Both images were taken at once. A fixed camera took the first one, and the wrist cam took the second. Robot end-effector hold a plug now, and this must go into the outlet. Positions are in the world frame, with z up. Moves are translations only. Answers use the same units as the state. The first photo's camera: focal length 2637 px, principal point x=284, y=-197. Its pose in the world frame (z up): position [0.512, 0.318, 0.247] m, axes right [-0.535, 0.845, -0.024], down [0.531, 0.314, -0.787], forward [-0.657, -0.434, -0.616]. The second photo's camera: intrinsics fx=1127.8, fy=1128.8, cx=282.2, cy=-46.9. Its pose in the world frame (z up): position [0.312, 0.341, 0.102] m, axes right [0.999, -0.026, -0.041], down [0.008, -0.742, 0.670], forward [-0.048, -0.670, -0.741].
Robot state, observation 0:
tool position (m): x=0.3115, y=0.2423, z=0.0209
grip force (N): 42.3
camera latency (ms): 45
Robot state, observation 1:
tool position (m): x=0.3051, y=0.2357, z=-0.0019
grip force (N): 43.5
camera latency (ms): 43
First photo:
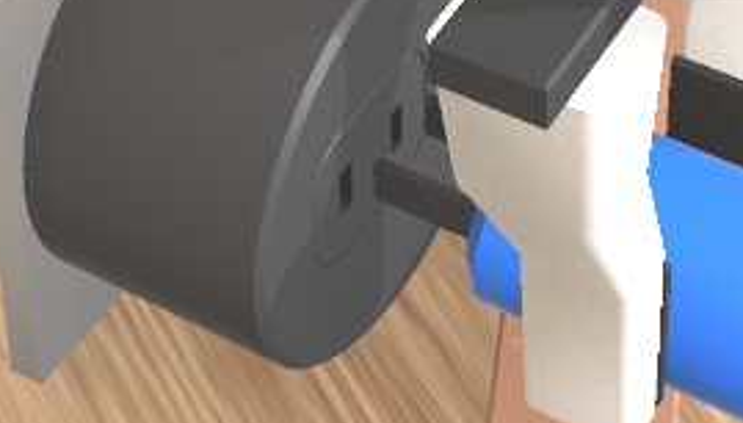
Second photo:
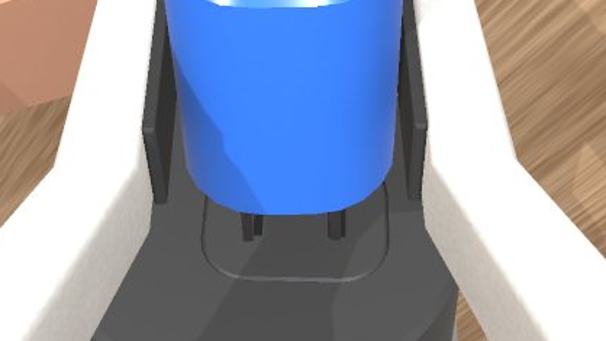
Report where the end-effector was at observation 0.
x=0.3115, y=0.2423, z=0.0209
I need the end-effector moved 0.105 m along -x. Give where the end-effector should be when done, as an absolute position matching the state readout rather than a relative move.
x=0.2001, y=0.2357, z=-0.0019
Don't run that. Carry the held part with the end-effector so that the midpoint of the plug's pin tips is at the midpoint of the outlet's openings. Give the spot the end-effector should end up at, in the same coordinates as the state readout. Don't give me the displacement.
x=0.3055, y=0.2315, z=-0.0064
